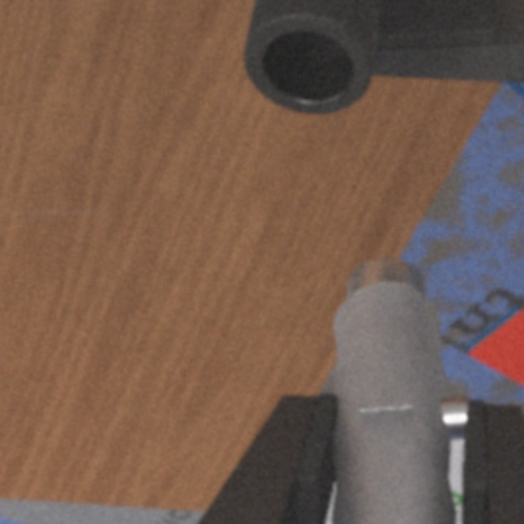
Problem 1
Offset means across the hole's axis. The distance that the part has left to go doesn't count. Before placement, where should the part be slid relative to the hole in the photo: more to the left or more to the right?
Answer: It should be slid more to the left.

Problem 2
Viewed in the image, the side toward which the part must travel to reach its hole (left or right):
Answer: Left

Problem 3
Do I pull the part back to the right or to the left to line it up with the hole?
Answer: left

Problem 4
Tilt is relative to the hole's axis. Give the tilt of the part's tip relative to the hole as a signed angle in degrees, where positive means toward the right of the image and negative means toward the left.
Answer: -4.1°

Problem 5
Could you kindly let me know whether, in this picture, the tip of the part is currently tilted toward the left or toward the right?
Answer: The tip is tilted toward the left.

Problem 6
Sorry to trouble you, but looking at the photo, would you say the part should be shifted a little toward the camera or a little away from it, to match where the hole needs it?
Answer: toward

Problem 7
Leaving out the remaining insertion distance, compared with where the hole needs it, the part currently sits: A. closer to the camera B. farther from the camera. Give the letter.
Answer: B

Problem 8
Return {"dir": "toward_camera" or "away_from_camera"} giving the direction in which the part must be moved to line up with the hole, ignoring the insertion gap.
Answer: {"dir": "toward_camera"}

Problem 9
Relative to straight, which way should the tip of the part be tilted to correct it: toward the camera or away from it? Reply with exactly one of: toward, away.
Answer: toward
